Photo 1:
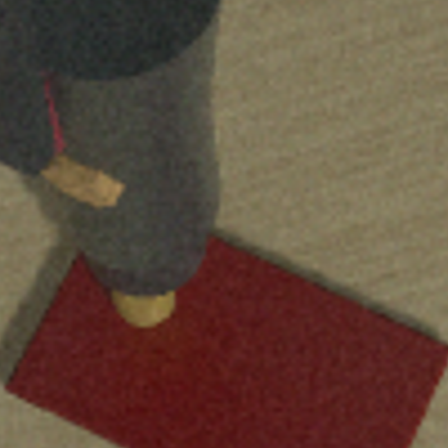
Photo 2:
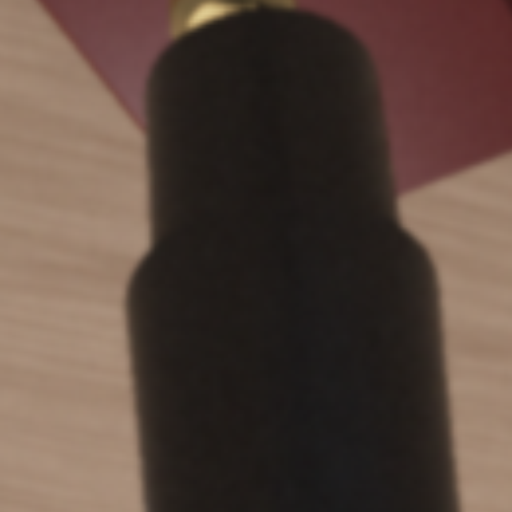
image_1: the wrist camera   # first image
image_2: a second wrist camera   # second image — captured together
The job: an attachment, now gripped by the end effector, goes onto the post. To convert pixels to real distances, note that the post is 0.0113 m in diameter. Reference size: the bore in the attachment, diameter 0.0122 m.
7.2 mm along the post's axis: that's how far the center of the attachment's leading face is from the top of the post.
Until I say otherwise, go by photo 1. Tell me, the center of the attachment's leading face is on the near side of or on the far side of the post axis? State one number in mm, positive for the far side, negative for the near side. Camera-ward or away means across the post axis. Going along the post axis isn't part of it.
0.3
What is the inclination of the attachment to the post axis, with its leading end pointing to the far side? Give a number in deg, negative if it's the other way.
0.4
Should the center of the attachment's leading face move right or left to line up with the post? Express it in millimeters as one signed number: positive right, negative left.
-1.9
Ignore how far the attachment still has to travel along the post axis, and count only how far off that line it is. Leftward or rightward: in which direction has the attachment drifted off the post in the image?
Rightward
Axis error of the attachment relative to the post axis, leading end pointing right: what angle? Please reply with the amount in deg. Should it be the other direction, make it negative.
-0.3
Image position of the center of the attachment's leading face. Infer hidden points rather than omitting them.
(145, 238)
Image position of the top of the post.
(136, 254)
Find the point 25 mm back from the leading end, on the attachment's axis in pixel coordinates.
(137, 187)
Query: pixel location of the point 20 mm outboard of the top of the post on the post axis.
(128, 216)
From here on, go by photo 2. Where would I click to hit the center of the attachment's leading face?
(261, 92)
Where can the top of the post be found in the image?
(235, 33)
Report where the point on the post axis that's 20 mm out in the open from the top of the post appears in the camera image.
(248, 195)
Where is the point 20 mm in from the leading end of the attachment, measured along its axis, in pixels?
(277, 265)
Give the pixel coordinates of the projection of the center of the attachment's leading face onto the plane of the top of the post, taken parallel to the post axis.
(256, 37)
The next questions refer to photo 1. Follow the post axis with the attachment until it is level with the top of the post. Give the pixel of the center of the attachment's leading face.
(147, 250)
